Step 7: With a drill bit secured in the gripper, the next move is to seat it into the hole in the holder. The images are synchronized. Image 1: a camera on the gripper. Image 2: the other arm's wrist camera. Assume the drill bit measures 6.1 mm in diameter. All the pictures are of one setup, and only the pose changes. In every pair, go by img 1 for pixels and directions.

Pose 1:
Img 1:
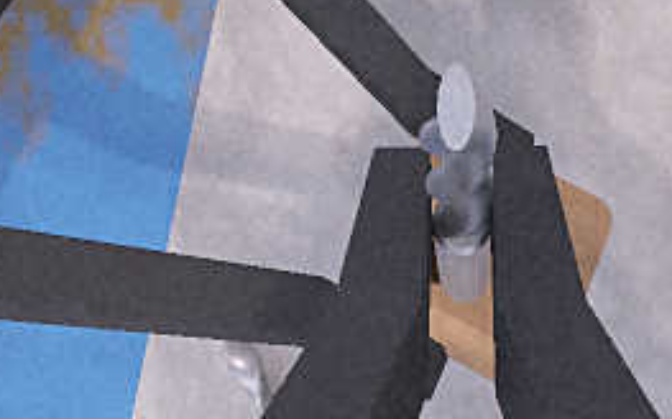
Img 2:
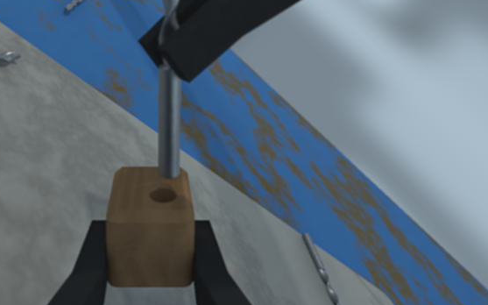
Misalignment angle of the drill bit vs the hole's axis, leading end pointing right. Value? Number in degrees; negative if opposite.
0
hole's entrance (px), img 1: (441, 250)
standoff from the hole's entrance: 4 mm

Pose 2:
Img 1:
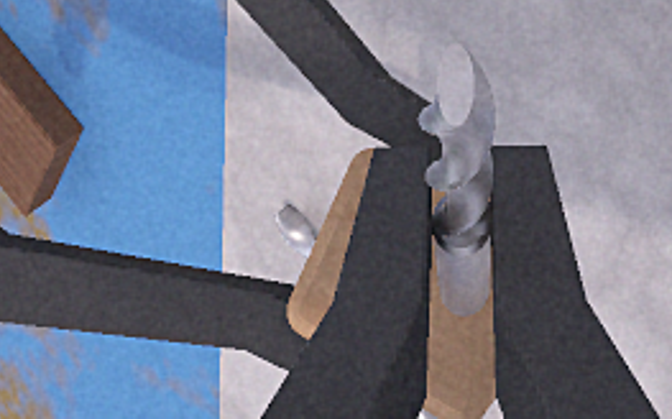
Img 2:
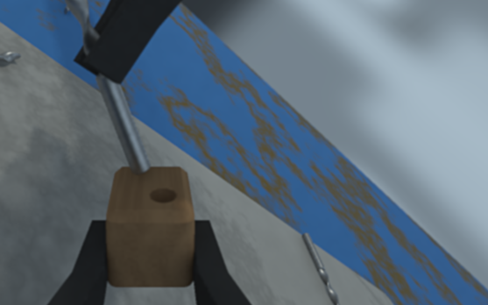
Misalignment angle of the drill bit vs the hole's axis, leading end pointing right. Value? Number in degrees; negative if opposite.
-9
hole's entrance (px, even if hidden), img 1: (365, 294)
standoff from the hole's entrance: 1 mm

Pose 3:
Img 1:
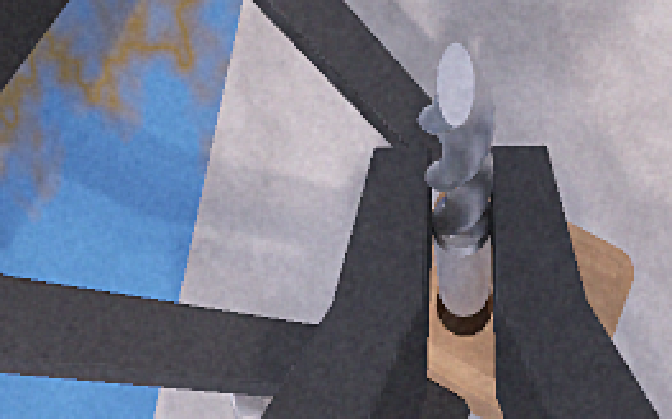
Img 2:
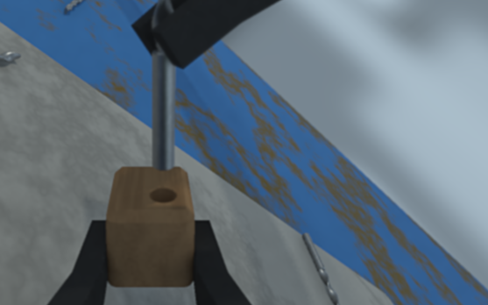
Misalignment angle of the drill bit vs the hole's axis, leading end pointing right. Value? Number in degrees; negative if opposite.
0
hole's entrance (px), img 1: (465, 302)
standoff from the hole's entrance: 8 mm

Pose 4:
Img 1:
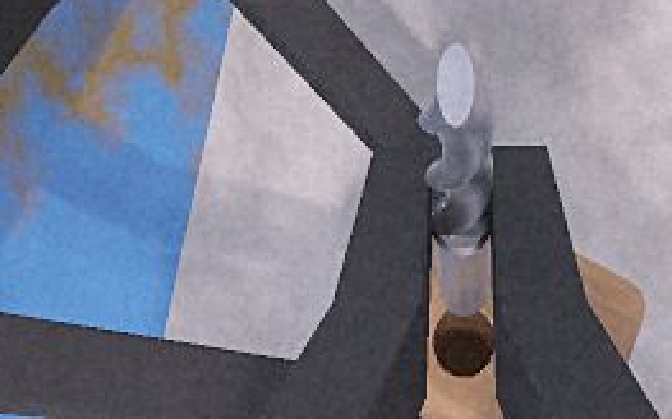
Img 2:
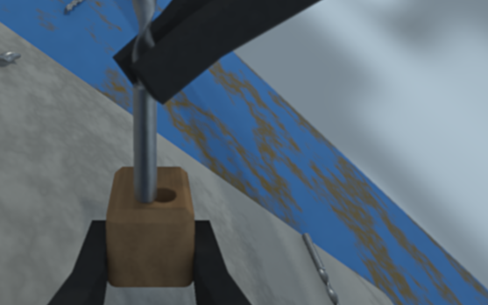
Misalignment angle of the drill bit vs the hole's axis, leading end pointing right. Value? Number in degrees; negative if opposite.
0
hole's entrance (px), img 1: (464, 340)
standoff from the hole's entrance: 0 mm

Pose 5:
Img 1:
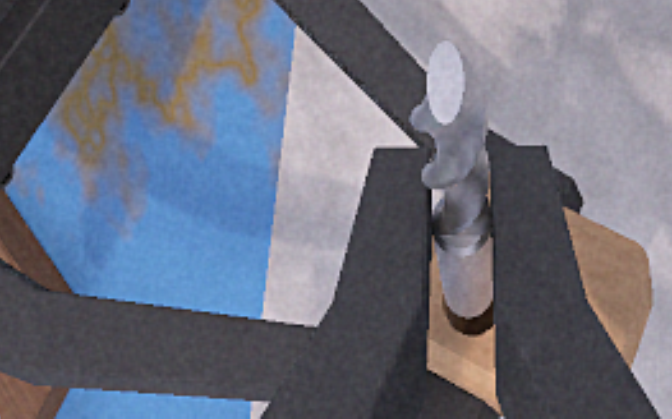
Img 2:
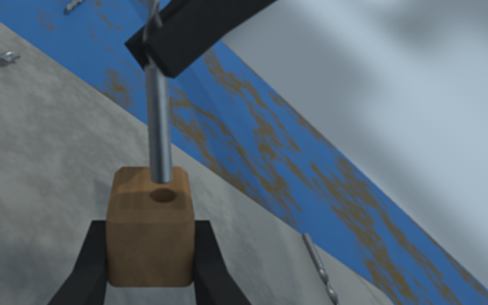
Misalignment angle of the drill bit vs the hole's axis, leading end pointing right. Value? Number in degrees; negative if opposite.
-7
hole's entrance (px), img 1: (472, 301)
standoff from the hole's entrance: 4 mm
